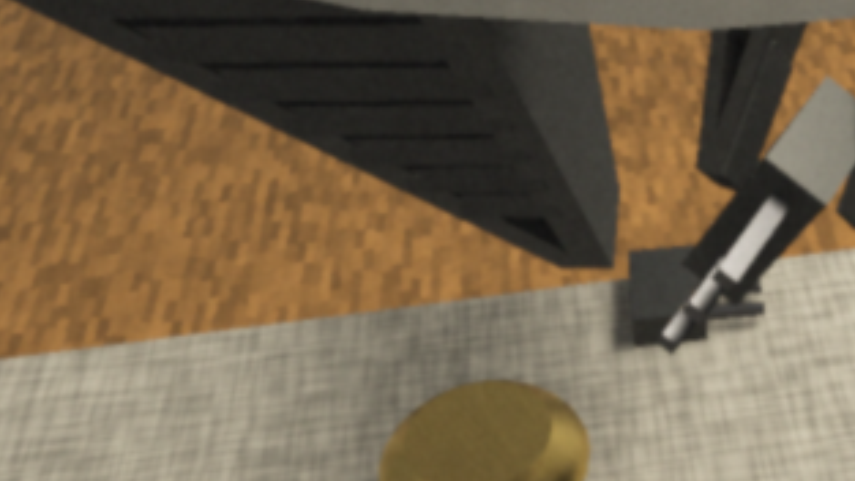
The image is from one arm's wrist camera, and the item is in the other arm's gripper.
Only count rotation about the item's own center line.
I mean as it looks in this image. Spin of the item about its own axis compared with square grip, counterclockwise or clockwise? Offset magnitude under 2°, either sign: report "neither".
Clockwise

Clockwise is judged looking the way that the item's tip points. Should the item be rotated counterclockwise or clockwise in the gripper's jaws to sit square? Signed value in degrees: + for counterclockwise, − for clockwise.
-30

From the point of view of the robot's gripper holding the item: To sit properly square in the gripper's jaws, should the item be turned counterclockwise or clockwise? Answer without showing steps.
Clockwise
